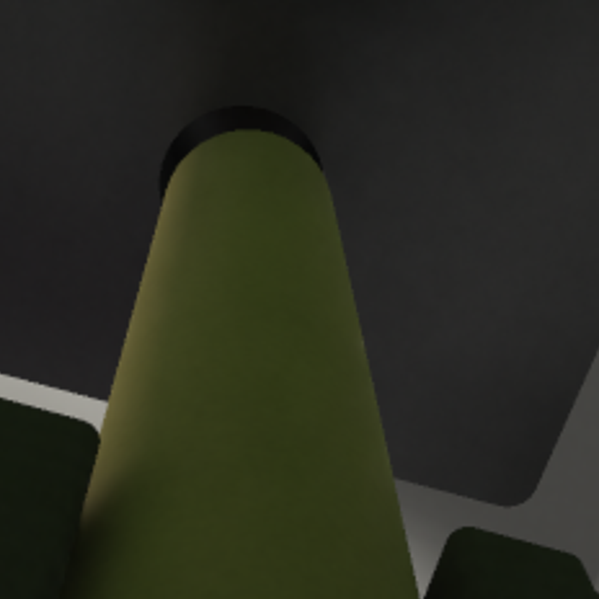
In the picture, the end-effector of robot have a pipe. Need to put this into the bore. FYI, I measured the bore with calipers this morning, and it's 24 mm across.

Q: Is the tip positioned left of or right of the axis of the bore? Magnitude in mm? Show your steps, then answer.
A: Tip at [248, 213], bore at [242, 186]
Gap along the axis ≈ 12.1 mm
Pushed straight in, it lands at [248, 186]
Its miss has a component of 6.6 px right
Scale that way ≈ 6.89 px/mm
Offset = 6.6 / 6.89 = 1.0 mm
=> 1.0 mm right
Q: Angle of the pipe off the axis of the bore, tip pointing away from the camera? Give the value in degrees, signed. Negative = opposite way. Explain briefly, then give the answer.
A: If it were straight, the pipe would be seen about 19° from end-on
It's seen about 15° from end-on
Its rear end leans 19 - 15 = 4° closer to the camera, so its tip points farther from the camera
=> 4
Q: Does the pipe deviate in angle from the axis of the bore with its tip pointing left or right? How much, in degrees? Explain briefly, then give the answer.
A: Tip at [248, 213]
50 mm back along its center line: [245, 344]
If it were straight, that would be at [247, 373]
The difference has a component of 2.9 px left
At about 10.0 px/mm, that's 2.9 / 10.0 = 0.3 mm
Its rear end leans asin(0.3 / 50) = 0° that way
=> 0°
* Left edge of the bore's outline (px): [159, 185]
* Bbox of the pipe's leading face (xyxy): [164, 130, 332, 292]
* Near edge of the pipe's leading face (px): [249, 130]
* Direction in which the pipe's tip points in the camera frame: [-0.03, -0.32, 0.95]
